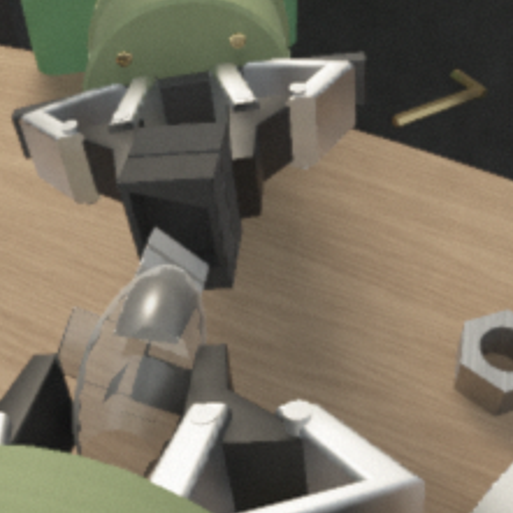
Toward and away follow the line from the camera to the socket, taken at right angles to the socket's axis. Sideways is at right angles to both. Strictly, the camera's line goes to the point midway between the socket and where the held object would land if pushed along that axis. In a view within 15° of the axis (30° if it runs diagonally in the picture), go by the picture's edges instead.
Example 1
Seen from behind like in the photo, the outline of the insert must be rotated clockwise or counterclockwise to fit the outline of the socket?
counterclockwise

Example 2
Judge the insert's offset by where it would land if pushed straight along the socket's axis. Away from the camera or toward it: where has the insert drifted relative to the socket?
Away from it

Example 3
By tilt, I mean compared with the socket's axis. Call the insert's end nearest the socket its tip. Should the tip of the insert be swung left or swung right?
It should be swung left.

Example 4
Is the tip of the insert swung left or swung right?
It's swung right.
